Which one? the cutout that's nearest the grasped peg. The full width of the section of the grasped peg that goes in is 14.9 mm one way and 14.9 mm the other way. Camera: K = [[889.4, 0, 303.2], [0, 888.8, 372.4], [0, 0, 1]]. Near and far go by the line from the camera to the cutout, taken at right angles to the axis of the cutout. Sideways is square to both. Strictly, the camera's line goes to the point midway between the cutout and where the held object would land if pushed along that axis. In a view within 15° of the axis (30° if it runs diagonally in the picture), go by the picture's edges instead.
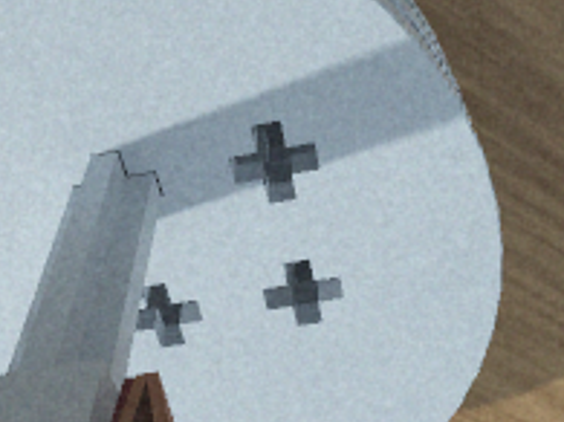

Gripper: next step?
It's lined up and straight, so push it straight in.

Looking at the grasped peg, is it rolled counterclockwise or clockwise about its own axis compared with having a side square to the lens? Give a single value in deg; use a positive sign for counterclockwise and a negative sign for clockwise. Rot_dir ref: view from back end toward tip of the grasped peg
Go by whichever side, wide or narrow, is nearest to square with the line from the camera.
31

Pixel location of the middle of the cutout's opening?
(118,191)

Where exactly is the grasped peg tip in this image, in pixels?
(117,191)

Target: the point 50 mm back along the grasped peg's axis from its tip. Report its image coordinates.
(67,372)

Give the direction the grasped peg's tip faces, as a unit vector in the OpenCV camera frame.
[-0.03, -0.65, 0.76]

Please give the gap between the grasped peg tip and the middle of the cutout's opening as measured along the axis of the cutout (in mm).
0.2 mm

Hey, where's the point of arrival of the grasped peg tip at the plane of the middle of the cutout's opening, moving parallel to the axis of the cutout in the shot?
(117,191)

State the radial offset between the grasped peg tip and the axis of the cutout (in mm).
0.2 mm
